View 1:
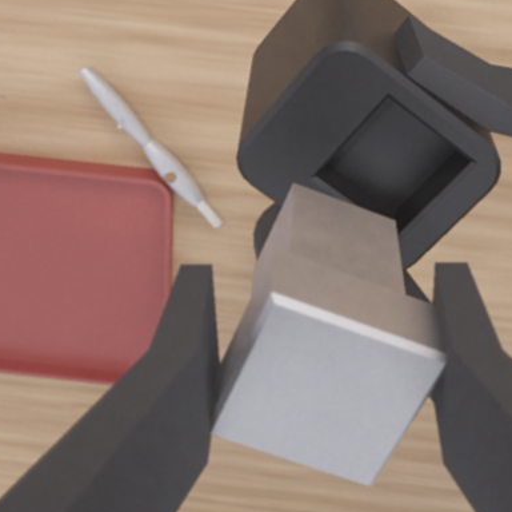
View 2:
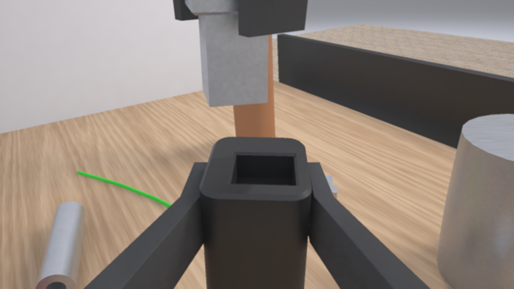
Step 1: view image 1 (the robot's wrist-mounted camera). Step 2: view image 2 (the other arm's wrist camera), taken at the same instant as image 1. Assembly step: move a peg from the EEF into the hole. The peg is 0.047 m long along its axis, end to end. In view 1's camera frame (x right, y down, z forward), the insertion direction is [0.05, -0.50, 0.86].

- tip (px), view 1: (322, 245)
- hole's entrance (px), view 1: (393, 171)
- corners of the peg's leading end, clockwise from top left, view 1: (293, 182), (395, 220), (350, 304), (253, 269)
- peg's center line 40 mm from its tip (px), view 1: (324, 372)
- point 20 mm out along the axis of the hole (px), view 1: (400, 216)
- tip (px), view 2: (233, 95)
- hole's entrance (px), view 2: (264, 167)
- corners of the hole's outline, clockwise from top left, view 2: (236, 152), (293, 154), (296, 184), (230, 182)
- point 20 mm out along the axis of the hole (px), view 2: (264, 120)
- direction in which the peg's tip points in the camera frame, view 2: [0.00, 0.90, 0.43]
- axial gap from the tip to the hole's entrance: 26.0 mm
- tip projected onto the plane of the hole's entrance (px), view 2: (234, 155)
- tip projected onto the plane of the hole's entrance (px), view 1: (322, 184)

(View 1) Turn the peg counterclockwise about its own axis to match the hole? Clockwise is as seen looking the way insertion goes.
no

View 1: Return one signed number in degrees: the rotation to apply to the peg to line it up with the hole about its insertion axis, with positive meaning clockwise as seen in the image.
16

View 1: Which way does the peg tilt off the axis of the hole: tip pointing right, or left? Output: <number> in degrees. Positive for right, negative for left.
0

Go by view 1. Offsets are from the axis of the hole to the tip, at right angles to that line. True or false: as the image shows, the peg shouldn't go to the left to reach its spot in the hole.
True

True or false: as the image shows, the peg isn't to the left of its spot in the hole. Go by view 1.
False

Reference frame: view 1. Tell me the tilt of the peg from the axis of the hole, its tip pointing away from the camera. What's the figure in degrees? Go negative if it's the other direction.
0

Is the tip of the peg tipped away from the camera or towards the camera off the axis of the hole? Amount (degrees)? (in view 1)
0°

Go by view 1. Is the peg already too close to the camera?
No

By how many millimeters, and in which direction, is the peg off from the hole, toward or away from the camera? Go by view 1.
1.9 mm away from the camera

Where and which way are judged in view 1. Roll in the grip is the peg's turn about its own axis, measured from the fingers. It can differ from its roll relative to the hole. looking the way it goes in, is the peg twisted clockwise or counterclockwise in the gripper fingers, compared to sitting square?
clockwise

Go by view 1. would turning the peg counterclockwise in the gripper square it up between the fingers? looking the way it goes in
yes

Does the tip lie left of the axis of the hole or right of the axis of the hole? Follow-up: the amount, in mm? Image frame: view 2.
left, 11.9 mm
